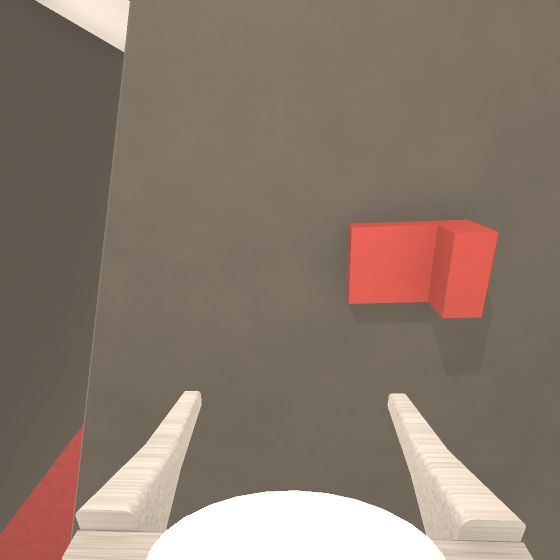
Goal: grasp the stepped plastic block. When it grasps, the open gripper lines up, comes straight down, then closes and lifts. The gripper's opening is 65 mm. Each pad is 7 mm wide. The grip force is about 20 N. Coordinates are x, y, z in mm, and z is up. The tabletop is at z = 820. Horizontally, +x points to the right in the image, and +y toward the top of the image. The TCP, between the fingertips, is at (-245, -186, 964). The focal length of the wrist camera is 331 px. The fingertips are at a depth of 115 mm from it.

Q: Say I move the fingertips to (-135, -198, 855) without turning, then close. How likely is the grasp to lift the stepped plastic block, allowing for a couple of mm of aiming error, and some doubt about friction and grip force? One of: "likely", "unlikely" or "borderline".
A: likely

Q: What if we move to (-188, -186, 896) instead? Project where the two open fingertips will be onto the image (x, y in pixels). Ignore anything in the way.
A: (338, 311) and (462, 312)

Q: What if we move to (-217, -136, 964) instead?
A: (282, 263) and (509, 263)
